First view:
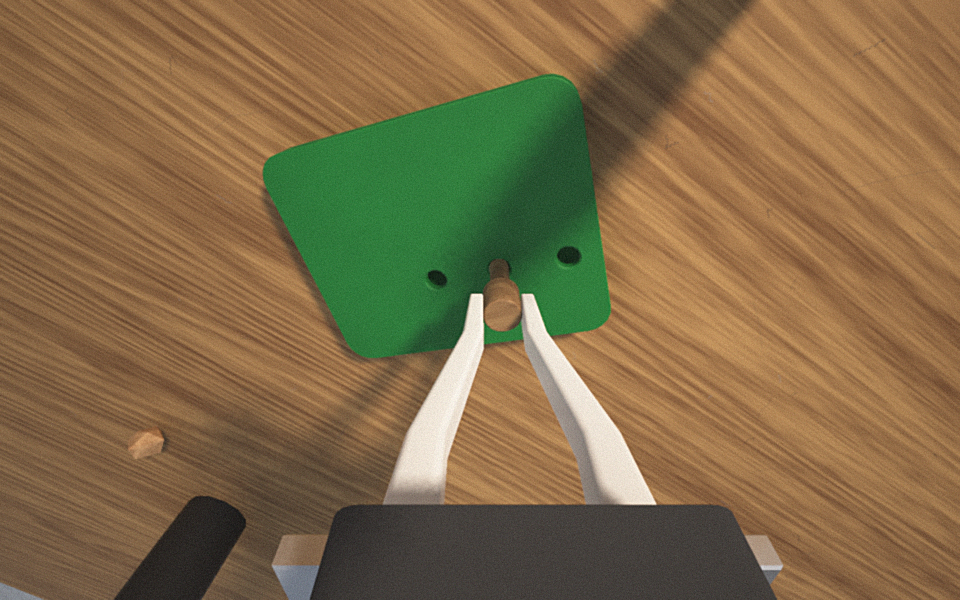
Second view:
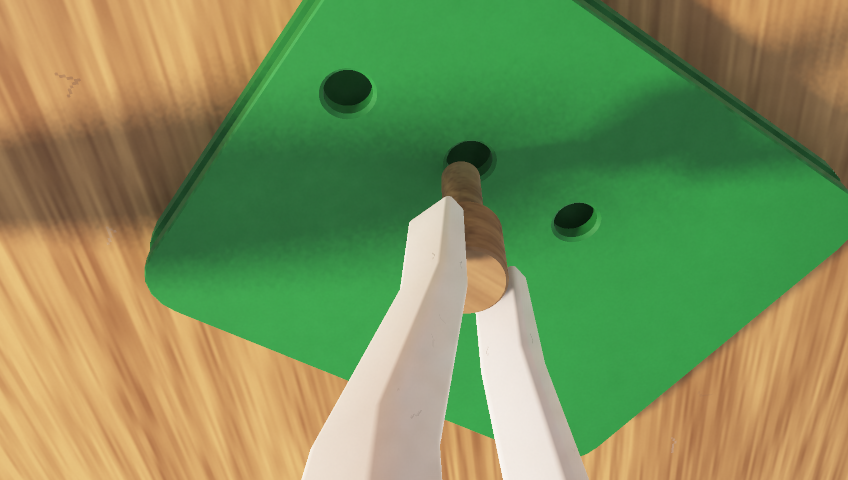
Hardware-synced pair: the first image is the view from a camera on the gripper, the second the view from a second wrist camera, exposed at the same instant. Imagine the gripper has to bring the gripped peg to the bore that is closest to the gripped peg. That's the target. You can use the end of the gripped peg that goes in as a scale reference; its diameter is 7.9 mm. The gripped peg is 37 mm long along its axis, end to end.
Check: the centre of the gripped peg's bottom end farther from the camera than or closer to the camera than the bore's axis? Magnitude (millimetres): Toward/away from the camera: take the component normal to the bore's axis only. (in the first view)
Closer, 2.8 mm

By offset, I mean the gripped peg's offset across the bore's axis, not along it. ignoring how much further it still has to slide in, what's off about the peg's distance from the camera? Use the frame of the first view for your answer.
it's too close

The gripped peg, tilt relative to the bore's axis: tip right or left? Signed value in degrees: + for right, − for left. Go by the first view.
-9

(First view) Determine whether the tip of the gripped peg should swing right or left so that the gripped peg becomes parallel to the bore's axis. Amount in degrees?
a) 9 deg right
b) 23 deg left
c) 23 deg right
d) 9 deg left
a
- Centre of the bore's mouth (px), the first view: (499, 269)
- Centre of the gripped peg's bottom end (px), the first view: (498, 267)
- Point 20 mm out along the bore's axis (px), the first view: (493, 293)
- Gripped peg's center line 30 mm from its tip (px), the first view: (501, 306)
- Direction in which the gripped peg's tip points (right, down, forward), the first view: [0.00, -0.54, 0.84]
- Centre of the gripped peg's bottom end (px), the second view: (460, 178)
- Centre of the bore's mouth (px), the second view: (469, 162)
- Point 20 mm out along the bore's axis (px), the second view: (483, 222)
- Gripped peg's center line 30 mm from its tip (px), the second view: (466, 260)
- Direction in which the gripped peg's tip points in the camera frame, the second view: [0.00, -0.54, 0.84]
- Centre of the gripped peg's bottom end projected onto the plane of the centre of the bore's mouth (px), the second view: (458, 170)
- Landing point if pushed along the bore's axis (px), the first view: (499, 263)
